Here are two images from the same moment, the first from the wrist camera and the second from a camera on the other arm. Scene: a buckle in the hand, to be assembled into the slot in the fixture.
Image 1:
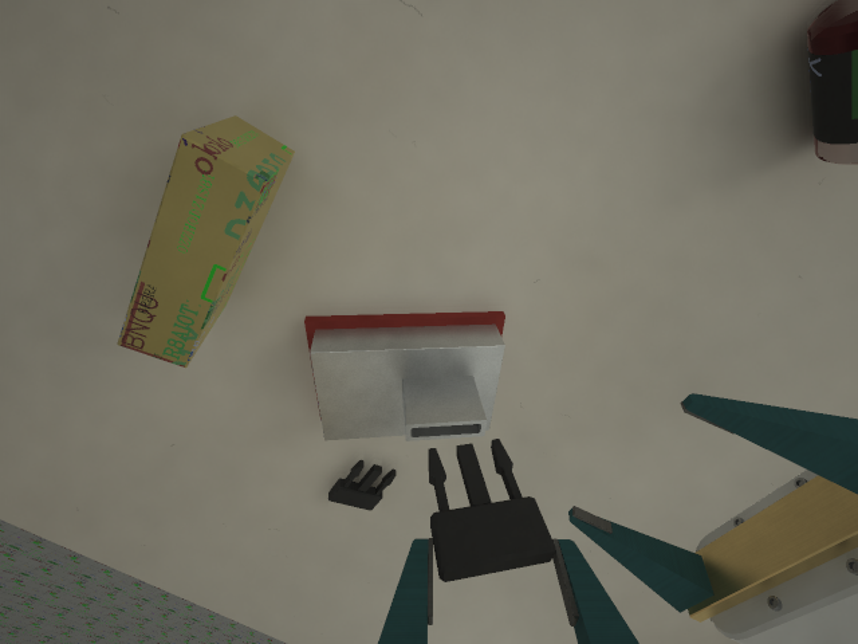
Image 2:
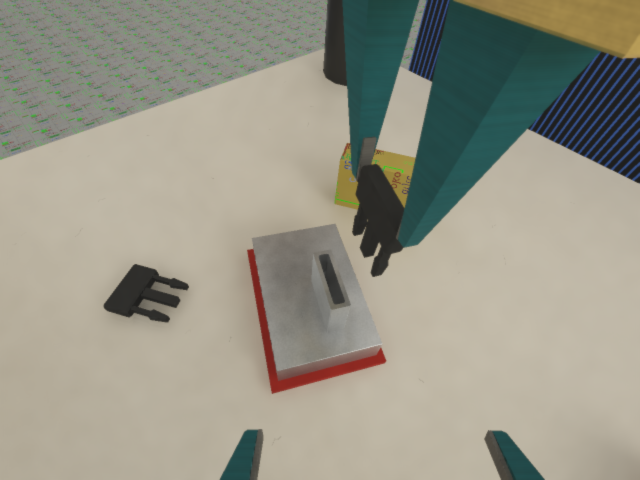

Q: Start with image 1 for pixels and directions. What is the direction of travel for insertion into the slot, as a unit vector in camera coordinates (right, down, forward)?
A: [-0.11, -0.55, 0.83]

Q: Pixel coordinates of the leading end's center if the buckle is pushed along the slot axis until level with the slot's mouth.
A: (454, 405)

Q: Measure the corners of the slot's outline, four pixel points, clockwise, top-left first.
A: (411, 428), (481, 423), (480, 433), (410, 437)

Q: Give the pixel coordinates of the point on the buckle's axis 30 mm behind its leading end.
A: (489, 532)

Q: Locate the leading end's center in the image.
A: (463, 447)

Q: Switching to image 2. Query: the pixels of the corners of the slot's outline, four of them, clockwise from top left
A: (317, 255), (328, 253), (345, 302), (334, 305)

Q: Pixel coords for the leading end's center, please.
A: (366, 252)

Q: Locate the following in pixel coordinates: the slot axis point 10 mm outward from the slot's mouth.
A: (332, 266)

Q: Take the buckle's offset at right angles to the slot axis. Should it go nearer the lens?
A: Yes

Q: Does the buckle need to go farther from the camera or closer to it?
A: Closer to the camera, by 5.0 mm.

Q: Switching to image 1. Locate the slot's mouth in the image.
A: (446, 430)

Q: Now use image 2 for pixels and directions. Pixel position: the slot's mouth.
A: (331, 277)

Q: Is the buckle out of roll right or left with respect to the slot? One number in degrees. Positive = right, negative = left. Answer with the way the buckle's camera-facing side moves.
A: 3

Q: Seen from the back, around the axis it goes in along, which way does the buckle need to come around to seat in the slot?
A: Clockwise

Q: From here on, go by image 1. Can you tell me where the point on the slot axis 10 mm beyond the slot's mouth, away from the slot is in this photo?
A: (450, 450)

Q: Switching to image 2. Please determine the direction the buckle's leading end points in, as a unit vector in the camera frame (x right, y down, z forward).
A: [-0.07, 0.56, 0.82]

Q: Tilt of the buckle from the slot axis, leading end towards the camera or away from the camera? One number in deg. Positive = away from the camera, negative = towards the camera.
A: 3

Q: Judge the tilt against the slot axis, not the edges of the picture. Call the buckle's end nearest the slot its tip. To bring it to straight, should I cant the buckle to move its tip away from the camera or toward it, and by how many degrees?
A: Tip toward the camera, 3°

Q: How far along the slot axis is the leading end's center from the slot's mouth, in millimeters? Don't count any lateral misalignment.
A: 20.4 mm

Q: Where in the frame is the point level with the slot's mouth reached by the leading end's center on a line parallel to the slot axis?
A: (359, 275)

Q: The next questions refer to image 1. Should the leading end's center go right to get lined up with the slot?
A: no
